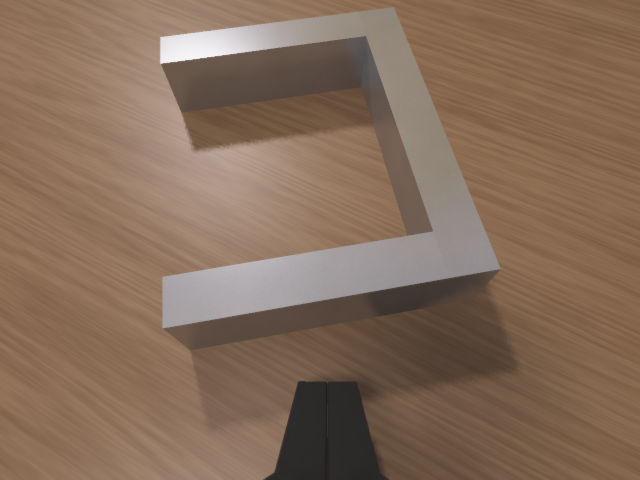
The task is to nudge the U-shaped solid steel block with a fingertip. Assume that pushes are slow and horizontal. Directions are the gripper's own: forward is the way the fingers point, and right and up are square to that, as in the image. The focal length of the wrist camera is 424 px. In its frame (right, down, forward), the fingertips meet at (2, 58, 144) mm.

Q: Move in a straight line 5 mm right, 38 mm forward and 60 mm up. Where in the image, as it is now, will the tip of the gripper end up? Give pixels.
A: (340, 227)

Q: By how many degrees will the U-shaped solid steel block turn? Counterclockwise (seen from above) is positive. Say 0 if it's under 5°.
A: 0
